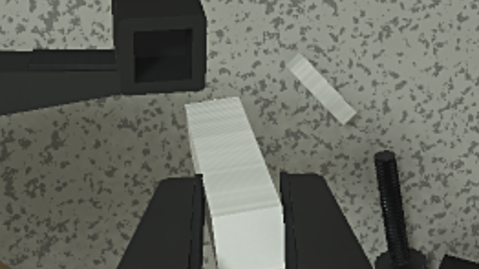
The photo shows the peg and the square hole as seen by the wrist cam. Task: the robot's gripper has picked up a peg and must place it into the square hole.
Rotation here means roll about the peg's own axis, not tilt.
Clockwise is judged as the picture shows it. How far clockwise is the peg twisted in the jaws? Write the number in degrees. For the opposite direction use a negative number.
-4
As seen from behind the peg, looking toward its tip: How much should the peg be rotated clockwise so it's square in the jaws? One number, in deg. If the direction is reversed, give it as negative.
4
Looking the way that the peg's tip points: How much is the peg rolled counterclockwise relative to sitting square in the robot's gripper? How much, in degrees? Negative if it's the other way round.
4
